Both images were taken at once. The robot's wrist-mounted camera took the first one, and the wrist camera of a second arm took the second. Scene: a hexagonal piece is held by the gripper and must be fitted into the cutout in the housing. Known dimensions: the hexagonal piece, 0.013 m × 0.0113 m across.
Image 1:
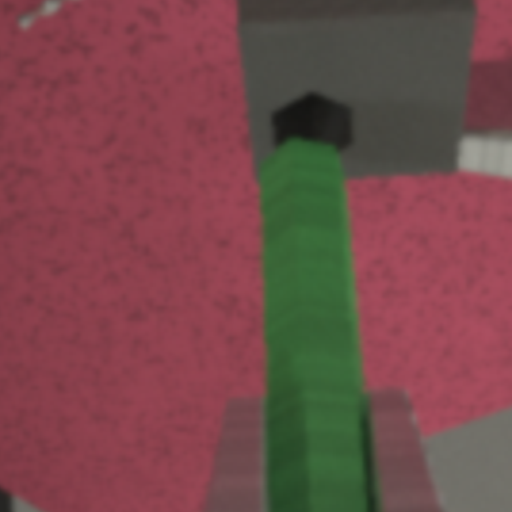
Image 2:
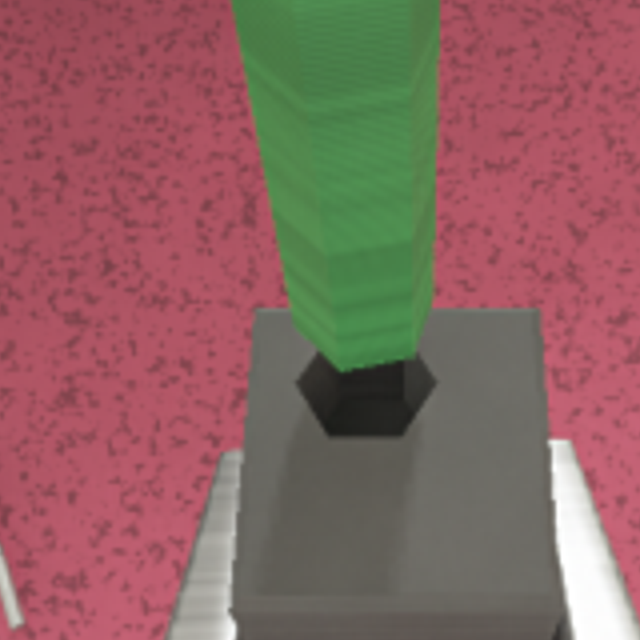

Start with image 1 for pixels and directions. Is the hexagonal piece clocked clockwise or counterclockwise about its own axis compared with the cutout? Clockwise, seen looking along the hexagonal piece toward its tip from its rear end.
counterclockwise
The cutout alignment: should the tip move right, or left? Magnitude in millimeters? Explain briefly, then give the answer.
Tip at (302, 170), cutout at (313, 129)
Gap along the axis ≈ 8.7 mm
Pushed straight in, it lands at (300, 129)
Its miss has a component of 12.7 px left
Scale that way ≈ 6.65 px/mm
Offset = 12.7 / 6.65 = 1.9 mm
=> right, 1.9 mm
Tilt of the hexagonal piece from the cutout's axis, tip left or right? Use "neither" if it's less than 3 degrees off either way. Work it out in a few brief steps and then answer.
Tip at (302, 170)
50 mm back along its center line: (321, 470)
If it were straight, that would be at (321, 470)
The difference has a component of 0.0 px right
At about 8.42 px/mm, that's 0.0 / 8.42 = 0.0 mm
Its rear end leans asin(0.0 / 50) = 0° that way
=> neither
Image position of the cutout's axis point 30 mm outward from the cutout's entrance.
(324, 283)
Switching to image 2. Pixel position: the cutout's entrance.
(366, 382)
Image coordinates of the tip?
(364, 315)
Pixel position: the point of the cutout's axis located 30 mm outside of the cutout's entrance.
(347, 163)
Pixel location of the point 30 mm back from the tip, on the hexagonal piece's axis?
(342, 45)
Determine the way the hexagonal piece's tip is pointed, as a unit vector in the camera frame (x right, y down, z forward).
[-0.01, 0.46, 0.89]
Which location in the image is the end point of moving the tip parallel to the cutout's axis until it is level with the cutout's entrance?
(368, 366)
